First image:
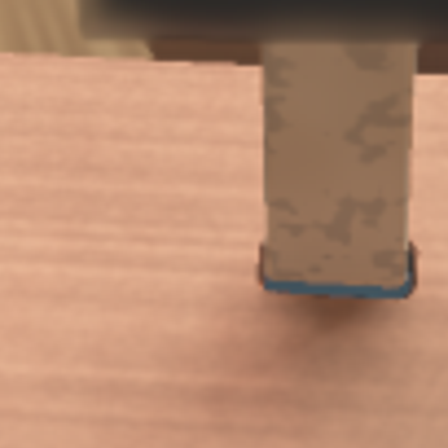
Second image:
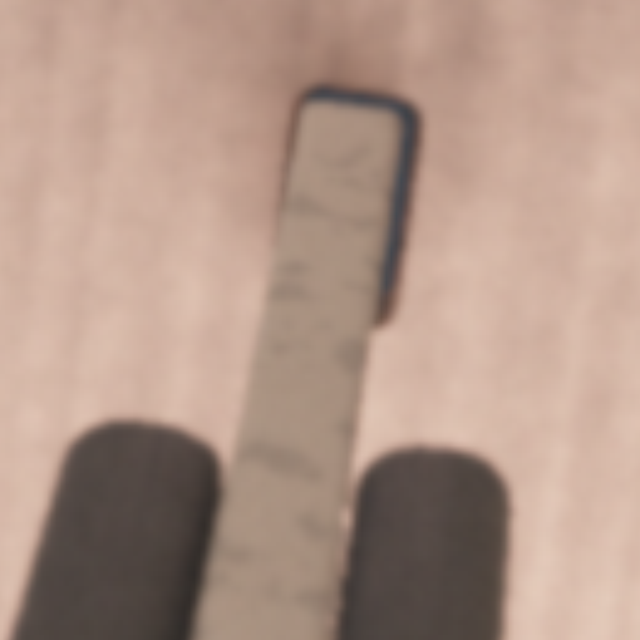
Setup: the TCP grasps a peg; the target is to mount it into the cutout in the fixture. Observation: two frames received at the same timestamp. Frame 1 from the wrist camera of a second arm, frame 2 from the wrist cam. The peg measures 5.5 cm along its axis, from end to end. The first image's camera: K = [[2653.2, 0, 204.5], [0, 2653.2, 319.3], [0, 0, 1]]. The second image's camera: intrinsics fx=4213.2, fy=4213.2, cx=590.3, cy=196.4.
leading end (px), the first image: (336, 260)
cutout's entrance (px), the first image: (337, 264)
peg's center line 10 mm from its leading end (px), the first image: (338, 150)
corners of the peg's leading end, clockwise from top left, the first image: (270, 233), (407, 240), (404, 287), (265, 279)
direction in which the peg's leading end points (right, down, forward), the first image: [0.03, 0.62, 0.78]
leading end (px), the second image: (339, 211)
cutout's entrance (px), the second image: (345, 209)
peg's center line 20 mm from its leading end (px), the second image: (301, 432)
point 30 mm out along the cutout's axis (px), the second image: (284, 562)
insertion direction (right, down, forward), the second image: [0.01, -0.36, 0.93]
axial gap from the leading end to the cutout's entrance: 0 mm
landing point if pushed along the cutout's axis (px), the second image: (339, 210)
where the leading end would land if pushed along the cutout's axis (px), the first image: (336, 261)
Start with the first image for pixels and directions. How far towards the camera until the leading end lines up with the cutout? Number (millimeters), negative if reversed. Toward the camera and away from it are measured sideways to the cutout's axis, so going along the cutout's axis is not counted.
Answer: 0
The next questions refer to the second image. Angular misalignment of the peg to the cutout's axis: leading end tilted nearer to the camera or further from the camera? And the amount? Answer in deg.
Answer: 0°
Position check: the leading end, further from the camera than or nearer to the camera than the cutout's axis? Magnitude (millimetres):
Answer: 0 mm
